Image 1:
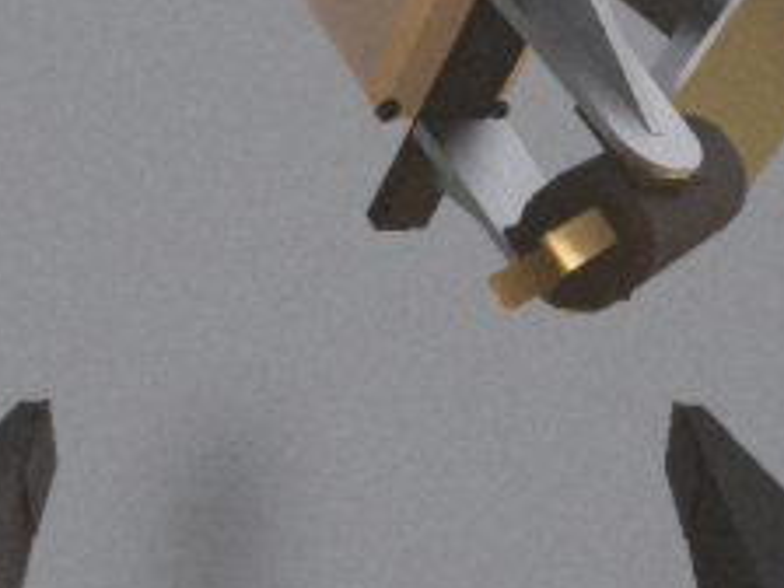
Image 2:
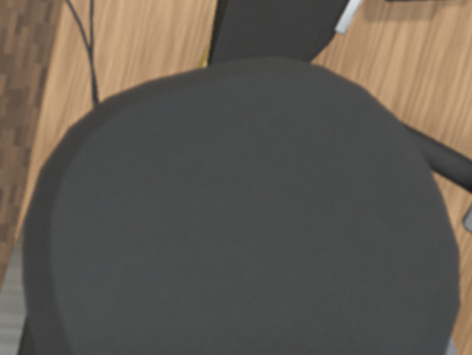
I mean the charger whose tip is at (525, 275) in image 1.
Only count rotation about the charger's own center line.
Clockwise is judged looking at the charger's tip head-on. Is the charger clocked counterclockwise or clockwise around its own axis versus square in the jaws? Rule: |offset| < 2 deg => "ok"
clockwise
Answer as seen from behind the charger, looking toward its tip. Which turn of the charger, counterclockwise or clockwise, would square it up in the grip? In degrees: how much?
clockwise, 17.7 deg
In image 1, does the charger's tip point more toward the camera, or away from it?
toward
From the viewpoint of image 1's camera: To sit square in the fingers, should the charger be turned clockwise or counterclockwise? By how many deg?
counterclockwise, 17.7 deg
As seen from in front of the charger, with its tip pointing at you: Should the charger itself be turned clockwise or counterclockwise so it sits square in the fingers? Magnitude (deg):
counterclockwise, 17.7 deg
